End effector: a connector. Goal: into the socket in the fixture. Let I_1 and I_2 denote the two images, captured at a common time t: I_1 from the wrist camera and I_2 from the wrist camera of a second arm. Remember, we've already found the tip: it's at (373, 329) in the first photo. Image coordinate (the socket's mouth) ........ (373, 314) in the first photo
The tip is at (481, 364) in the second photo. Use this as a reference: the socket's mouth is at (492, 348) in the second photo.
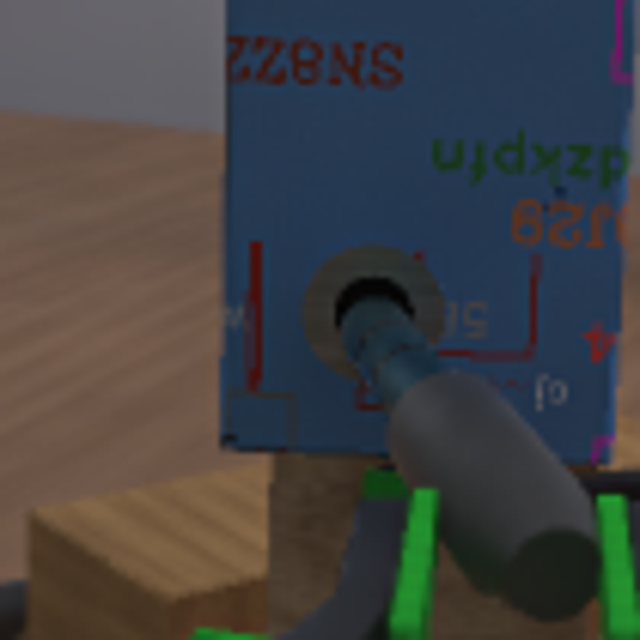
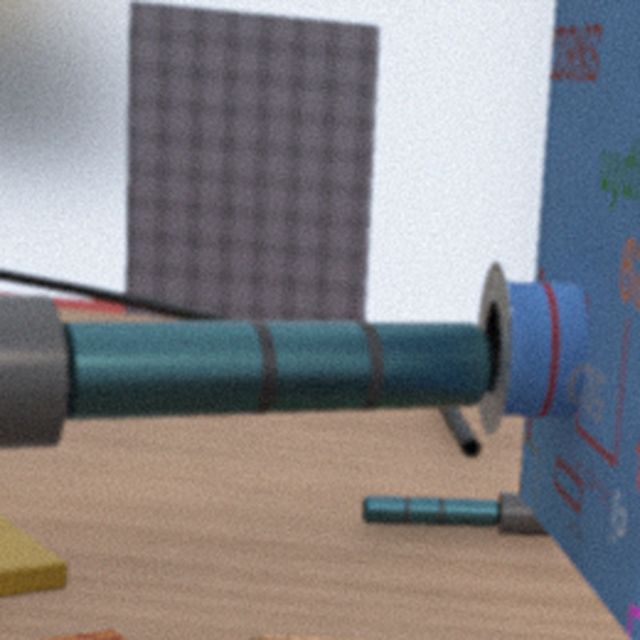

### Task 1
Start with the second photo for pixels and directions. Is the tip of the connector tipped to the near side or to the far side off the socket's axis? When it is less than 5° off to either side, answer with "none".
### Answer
Far side
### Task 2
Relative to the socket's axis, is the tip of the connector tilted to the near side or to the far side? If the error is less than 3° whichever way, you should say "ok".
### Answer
Far side
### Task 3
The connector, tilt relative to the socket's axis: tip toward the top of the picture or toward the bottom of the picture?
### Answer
Up
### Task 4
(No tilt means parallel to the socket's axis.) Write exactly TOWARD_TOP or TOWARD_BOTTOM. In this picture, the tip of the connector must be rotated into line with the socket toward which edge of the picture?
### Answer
TOWARD_BOTTOM
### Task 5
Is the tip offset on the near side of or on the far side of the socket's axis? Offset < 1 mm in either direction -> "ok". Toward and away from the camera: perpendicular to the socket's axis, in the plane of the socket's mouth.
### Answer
ok
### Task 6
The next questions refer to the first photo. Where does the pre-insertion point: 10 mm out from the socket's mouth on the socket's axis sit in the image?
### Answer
(364, 343)
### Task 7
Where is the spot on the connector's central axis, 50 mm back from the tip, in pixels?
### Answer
(518, 525)
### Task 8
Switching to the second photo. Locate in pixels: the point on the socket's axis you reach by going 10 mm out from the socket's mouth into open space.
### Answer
(355, 342)
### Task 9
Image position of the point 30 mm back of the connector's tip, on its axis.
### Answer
(50, 371)
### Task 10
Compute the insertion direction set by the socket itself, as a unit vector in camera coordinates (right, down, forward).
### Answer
[0.95, 0.02, 0.32]
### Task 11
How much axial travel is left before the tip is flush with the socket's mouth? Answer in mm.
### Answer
0.7 mm
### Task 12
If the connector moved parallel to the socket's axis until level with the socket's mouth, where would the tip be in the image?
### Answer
(491, 364)
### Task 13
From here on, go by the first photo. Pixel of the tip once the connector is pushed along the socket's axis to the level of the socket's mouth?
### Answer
(373, 327)
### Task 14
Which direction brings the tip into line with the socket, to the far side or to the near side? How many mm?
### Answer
Near side, 1.2 mm
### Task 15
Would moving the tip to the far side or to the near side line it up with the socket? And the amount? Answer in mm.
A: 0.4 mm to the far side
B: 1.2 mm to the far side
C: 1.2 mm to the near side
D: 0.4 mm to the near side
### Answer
C
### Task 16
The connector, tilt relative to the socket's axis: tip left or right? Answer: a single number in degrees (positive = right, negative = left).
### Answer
-15
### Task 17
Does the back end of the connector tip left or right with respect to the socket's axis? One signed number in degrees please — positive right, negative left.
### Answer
15
